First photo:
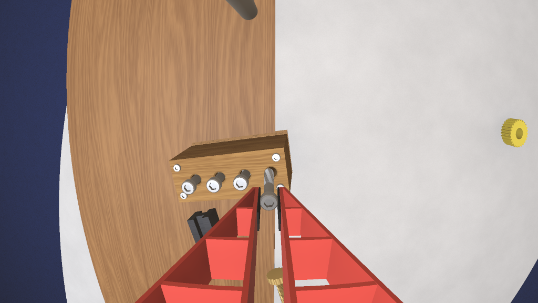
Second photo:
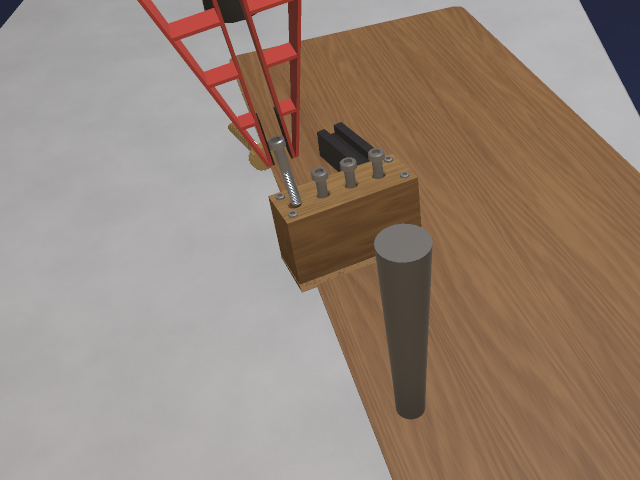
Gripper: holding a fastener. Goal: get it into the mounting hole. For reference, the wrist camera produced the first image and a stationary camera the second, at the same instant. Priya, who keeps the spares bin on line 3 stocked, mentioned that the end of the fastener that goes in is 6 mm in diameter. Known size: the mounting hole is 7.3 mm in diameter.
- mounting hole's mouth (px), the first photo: (271, 172)
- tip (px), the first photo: (268, 172)
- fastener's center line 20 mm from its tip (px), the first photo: (268, 185)
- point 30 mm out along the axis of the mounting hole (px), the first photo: (265, 191)
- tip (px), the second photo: (296, 202)
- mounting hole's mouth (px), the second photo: (294, 203)
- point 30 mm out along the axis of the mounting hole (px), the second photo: (285, 157)
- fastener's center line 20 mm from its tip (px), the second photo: (286, 172)
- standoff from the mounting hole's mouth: 0 mm
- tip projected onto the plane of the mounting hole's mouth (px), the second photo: (296, 203)
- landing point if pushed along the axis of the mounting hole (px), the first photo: (269, 172)
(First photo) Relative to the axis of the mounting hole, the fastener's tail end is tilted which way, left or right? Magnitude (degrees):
7° right
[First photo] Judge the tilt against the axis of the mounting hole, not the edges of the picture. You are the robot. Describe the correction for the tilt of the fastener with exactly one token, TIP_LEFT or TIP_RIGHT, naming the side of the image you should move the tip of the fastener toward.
TIP_RIGHT
